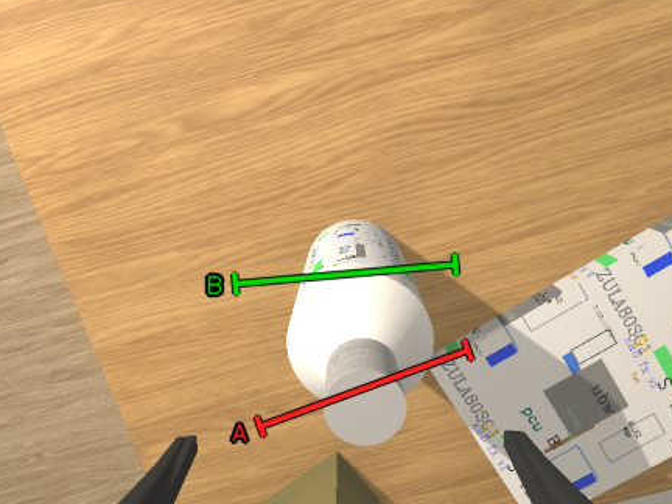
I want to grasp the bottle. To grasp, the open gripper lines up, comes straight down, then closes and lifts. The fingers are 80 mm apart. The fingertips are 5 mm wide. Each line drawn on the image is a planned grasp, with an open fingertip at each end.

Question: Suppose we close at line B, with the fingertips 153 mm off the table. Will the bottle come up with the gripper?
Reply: No
